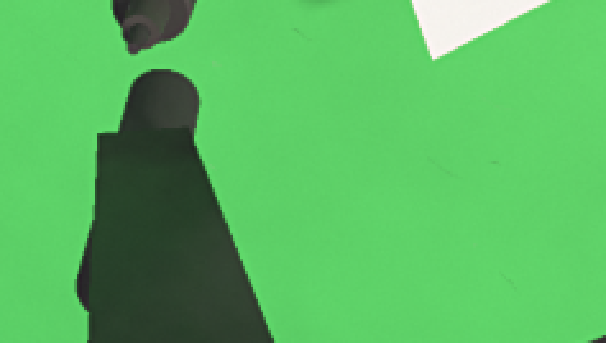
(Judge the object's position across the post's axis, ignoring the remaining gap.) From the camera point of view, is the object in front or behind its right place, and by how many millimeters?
Behind, 5.1 mm
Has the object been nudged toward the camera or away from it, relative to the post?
Away from it
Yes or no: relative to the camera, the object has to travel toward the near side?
Yes
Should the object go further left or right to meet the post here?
left
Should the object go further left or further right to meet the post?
left
